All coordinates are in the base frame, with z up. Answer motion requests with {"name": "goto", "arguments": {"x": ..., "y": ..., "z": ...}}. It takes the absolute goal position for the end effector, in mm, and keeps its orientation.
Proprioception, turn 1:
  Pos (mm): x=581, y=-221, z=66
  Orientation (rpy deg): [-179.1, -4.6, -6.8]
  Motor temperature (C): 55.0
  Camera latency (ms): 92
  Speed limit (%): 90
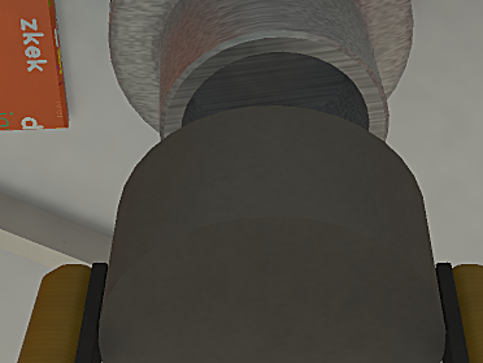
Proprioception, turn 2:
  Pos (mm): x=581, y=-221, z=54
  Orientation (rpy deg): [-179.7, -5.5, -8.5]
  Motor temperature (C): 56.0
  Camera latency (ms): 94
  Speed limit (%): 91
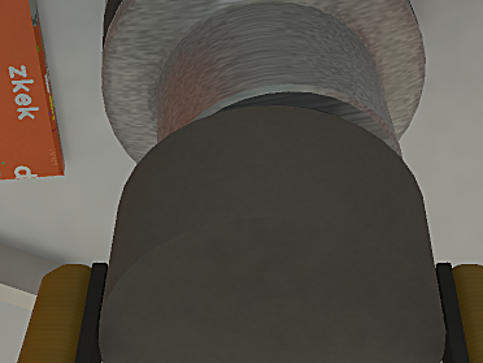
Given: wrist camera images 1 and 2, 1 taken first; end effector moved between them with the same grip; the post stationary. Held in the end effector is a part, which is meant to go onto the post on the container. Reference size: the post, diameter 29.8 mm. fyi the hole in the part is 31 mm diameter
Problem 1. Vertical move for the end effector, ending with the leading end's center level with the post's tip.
{"name": "goto", "arguments": {"x": 581, "y": -221, "z": 47}}
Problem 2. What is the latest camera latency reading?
94 ms
